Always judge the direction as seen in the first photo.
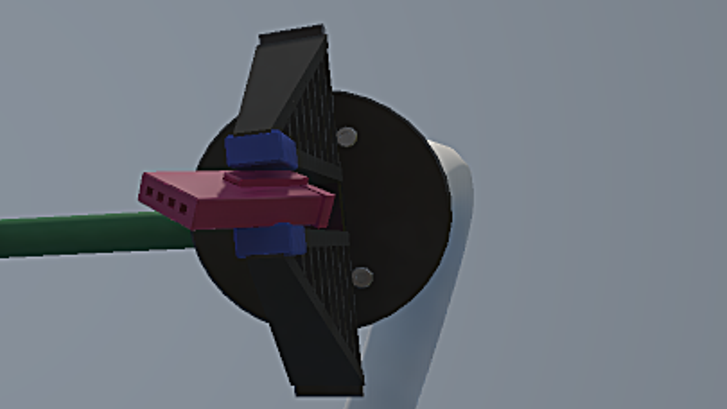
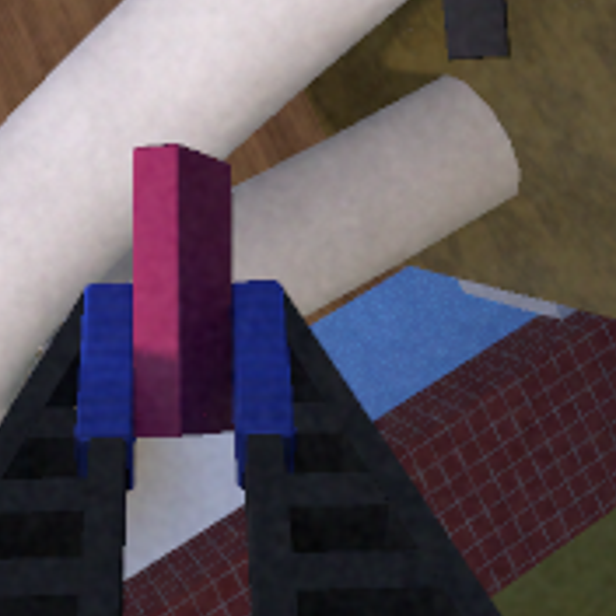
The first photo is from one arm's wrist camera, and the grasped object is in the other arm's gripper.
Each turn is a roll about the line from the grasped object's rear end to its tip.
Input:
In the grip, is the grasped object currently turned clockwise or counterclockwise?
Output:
Clockwise
